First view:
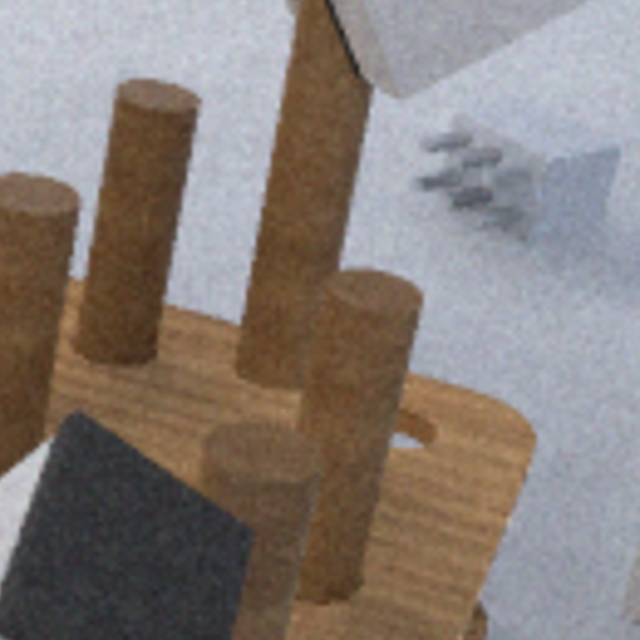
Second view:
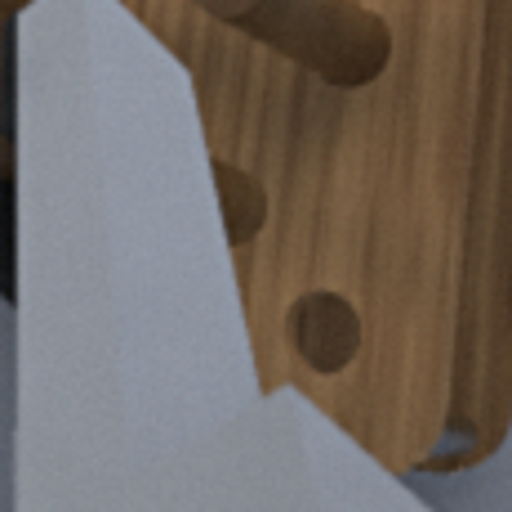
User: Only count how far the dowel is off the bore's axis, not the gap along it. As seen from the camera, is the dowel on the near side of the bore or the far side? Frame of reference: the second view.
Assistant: far
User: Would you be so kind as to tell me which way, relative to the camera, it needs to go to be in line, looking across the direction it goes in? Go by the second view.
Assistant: Toward the camera
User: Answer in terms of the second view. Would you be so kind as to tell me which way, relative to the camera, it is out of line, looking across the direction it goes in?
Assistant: Away from the camera
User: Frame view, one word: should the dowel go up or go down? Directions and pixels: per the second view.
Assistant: down
